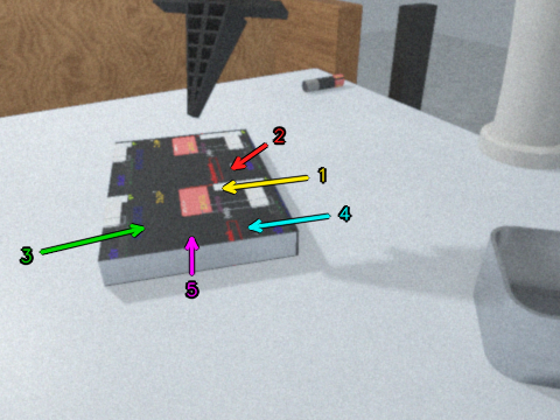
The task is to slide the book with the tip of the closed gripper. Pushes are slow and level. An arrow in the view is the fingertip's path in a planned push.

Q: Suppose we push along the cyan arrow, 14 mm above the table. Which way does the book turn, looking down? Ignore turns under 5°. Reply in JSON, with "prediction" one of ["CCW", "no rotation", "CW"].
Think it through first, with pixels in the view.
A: The push goes from (328, 216) to (250, 227).
In the view, it goes mostly left.
The center of mass is at (191, 189).
The push's line passes below the center of mass.
Pushing left, below the center of mass, turns it clockwise.
Answer: {"prediction": "CW"}
